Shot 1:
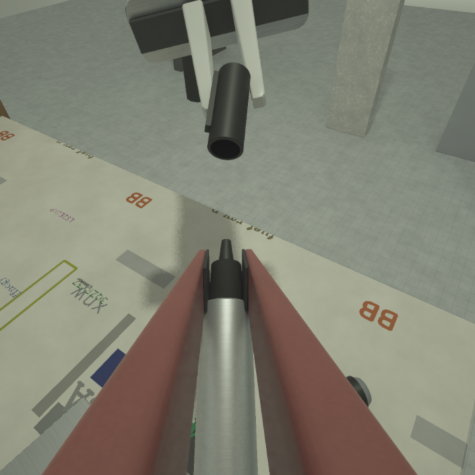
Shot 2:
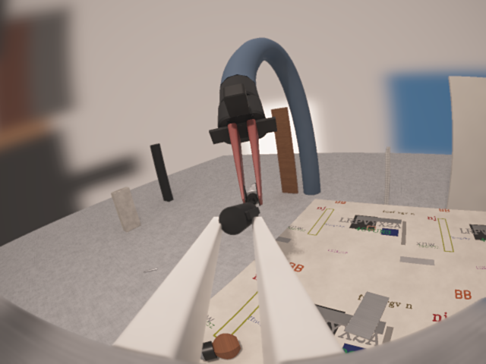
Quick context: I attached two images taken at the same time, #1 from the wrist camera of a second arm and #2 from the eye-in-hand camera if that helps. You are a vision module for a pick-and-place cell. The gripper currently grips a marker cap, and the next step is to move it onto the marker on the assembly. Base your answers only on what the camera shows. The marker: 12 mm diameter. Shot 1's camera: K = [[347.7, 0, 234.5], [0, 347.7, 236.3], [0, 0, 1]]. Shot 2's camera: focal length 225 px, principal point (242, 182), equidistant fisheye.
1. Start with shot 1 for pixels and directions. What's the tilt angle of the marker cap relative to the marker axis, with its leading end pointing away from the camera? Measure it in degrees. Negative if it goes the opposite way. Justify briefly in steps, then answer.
Leading end at (225, 149)
30 mm back along its center line: (231, 99)
If it were straight, that would be at (225, 105)
The difference has a component of 7.4 px closer to the camera
At about 1.77 px/mm, that's 7.4 / 1.77 = 4.2 mm
Its rear end leans asin(4.2 / 30) = 8° that way, so its leading end points farther from the camera
Answer: +8
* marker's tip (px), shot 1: (226, 241)
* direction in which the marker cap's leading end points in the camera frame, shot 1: [-0.09, 0.91, -0.41]
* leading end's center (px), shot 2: (248, 213)
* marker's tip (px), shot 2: (251, 202)
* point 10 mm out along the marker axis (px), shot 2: (250, 204)
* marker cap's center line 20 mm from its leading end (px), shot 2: (242, 216)
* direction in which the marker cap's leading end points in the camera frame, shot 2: [0.22, 0.04, 0.97]
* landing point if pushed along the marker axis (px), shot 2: (251, 202)
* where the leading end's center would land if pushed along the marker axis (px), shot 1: (224, 241)
